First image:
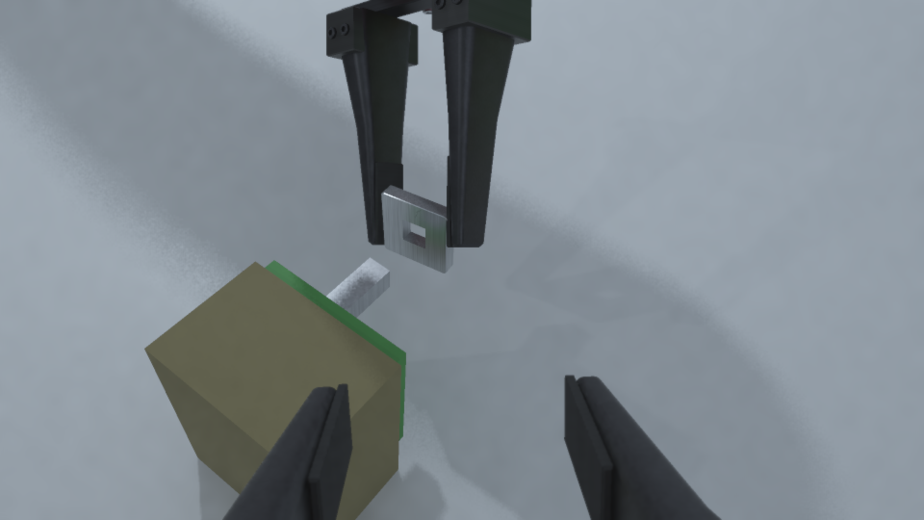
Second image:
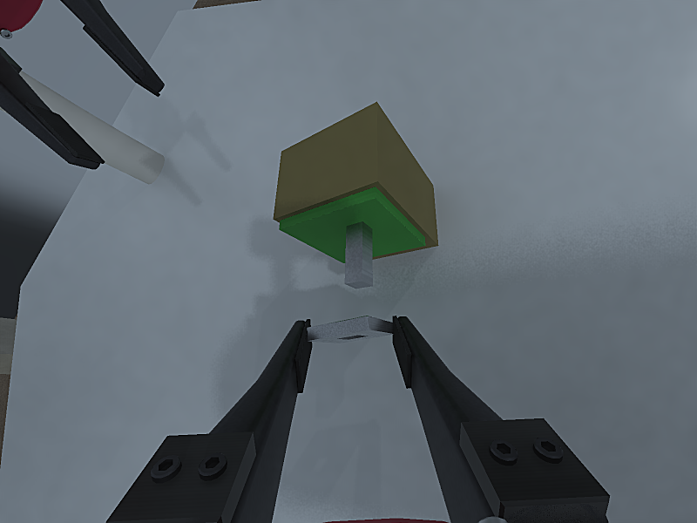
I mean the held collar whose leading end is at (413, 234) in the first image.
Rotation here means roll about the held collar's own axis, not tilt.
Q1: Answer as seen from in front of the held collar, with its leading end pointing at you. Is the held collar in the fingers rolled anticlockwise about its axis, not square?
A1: No
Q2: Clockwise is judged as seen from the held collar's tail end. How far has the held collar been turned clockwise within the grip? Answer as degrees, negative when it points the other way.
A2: -27.2
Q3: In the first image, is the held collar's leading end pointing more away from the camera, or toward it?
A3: Toward
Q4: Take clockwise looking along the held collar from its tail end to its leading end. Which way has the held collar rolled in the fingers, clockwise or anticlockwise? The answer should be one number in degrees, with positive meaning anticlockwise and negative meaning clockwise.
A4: 27.2
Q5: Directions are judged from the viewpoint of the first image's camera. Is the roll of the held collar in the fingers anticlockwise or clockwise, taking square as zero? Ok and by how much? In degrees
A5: 27.2 degrees clockwise
